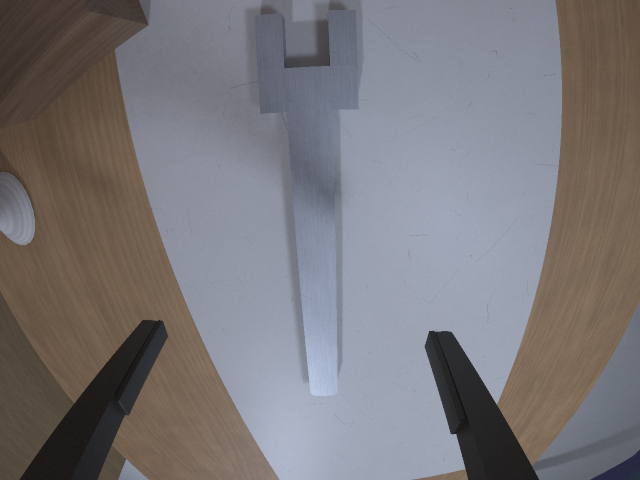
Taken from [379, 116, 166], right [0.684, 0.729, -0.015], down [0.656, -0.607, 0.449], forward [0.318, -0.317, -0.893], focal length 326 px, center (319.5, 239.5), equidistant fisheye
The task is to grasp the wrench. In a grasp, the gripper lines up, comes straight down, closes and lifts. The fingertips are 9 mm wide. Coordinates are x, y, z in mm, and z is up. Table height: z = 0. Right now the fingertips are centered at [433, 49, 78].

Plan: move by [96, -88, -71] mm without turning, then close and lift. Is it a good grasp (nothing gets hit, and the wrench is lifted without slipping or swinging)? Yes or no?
No

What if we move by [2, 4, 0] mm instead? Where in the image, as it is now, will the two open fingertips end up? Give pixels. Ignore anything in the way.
[174, 327] and [437, 335]

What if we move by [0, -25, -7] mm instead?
[147, 342] and [373, 358]

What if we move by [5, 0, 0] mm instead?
[176, 335] and [433, 344]

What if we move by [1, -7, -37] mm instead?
[189, 286] and [397, 293]

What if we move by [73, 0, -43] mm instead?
[300, 351] and [468, 348]

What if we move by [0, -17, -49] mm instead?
[185, 283] and [376, 290]
